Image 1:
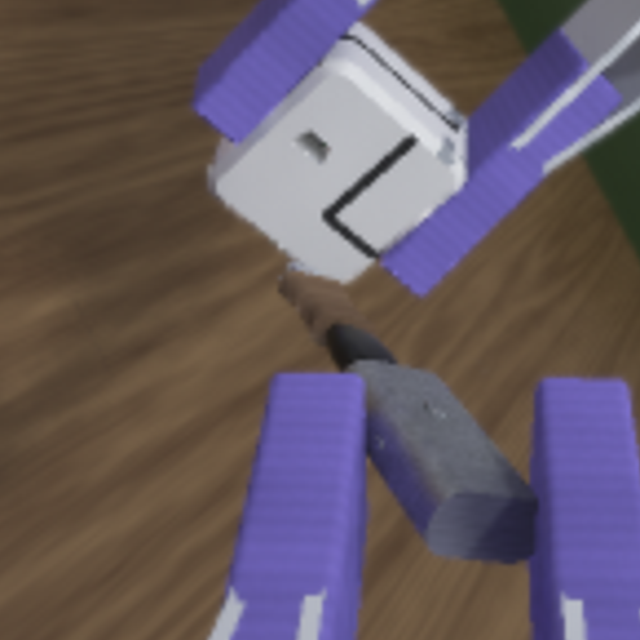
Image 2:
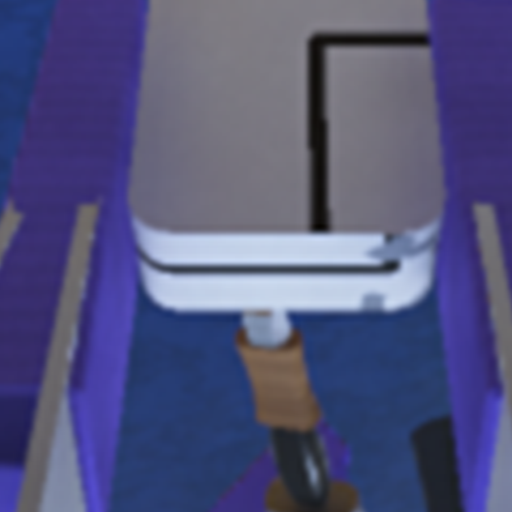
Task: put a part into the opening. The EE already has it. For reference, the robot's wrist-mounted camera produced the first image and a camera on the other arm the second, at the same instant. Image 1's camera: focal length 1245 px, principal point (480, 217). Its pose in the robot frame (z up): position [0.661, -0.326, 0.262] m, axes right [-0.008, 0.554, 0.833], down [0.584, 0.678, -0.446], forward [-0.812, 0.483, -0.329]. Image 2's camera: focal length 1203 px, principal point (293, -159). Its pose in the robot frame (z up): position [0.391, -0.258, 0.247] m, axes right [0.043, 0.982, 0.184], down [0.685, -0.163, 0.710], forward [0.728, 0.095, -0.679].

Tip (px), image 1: (299, 273)
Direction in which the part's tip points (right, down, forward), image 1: [-0.42, -0.36, 0.83]

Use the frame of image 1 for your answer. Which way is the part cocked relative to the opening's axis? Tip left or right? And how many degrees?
Left, 21.9 deg

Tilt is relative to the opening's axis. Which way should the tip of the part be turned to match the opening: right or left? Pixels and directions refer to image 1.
Right

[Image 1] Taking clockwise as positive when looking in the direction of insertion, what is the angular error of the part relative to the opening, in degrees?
-19.0°

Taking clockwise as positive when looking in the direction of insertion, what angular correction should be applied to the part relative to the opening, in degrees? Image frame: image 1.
19.0°
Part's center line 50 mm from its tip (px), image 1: (458, 486)
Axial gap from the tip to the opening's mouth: 2.85 cm
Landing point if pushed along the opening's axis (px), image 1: (323, 163)
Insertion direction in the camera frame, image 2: [0.00, -0.72, -0.69]

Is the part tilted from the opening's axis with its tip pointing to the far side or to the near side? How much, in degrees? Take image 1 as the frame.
Far side, 14.5 deg

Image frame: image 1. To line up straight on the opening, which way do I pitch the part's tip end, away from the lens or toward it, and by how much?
Toward the lens, 14.5°
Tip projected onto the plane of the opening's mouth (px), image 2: (254, 182)
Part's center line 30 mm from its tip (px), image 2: (308, 489)
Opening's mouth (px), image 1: (313, 146)

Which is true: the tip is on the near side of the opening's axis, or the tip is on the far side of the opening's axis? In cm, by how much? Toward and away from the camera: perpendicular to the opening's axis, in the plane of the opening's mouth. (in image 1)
Far side, 0.25 cm
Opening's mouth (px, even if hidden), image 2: (225, 191)
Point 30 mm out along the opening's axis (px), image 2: (235, 320)
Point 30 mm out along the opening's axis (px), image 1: (286, 261)
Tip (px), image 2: (259, 306)
